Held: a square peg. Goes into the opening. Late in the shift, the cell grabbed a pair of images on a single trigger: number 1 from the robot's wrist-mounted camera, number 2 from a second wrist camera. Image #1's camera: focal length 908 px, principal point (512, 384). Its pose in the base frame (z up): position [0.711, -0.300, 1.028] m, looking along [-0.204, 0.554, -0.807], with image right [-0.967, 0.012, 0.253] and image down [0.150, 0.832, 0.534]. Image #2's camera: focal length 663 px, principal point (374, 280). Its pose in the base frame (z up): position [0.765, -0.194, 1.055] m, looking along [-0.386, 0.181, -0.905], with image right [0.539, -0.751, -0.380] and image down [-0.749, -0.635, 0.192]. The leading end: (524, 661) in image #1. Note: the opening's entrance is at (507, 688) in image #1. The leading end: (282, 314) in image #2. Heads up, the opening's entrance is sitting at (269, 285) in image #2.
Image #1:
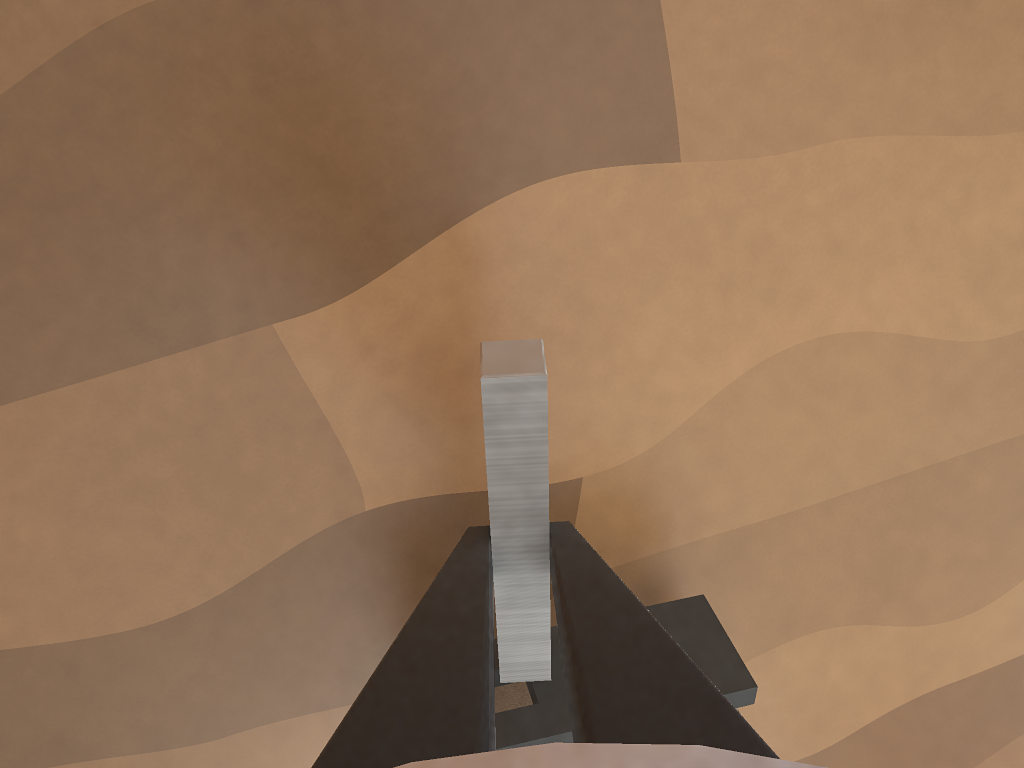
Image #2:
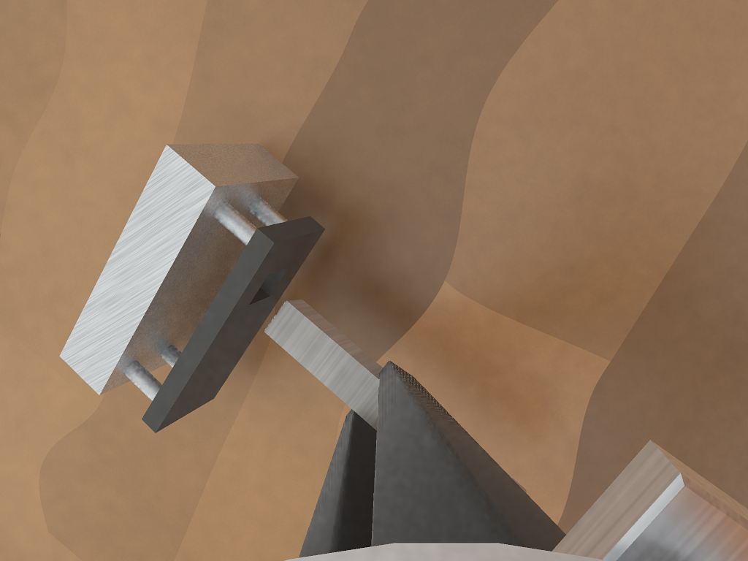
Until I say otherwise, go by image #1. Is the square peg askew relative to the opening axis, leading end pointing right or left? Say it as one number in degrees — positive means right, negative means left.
1

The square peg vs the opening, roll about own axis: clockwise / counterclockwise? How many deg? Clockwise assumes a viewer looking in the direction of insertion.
Clockwise, 12°

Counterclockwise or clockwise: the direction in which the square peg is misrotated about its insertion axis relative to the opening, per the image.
clockwise

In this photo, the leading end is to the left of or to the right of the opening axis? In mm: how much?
Right, 3.5 mm

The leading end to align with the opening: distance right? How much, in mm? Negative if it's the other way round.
-3.5

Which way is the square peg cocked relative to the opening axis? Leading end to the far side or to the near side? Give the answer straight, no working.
Far side

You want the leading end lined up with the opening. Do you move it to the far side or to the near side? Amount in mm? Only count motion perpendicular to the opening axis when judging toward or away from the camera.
Near side, 0.7 mm

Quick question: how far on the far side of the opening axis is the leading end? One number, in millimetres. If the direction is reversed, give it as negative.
0.7
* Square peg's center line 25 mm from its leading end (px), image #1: (521, 576)
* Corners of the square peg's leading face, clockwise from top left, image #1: (498, 642), (547, 640), (551, 681), (500, 684)
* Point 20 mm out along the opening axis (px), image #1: (506, 622)
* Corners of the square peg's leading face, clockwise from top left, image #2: (285, 299), (301, 298), (279, 327), (263, 331)
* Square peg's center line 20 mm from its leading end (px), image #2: (340, 363)
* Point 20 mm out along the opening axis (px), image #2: (325, 335)
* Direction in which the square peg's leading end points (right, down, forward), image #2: [-0.76, -0.62, 0.21]
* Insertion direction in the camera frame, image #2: [-0.75, -0.63, 0.18]
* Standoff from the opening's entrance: 7.4 mm
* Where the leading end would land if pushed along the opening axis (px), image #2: (262, 296)
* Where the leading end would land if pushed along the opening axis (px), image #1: (524, 685)
